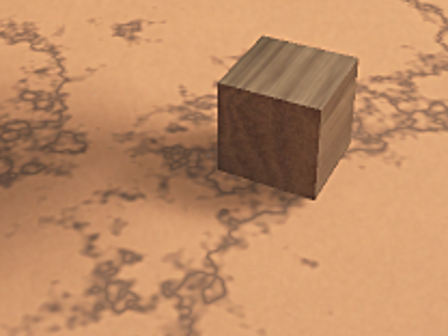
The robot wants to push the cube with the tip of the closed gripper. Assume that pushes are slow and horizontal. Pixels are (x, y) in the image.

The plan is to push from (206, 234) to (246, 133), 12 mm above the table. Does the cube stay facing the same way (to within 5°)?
No

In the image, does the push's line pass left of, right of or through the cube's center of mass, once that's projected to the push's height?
Left of it

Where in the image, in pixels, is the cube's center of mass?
(287, 114)
